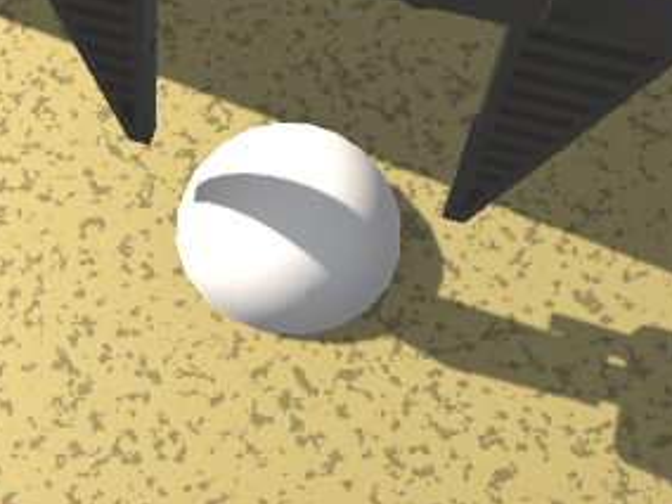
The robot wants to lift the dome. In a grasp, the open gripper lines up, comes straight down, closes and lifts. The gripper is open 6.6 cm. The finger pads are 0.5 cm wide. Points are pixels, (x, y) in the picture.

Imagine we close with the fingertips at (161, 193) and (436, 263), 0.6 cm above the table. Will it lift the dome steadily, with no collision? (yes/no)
yes
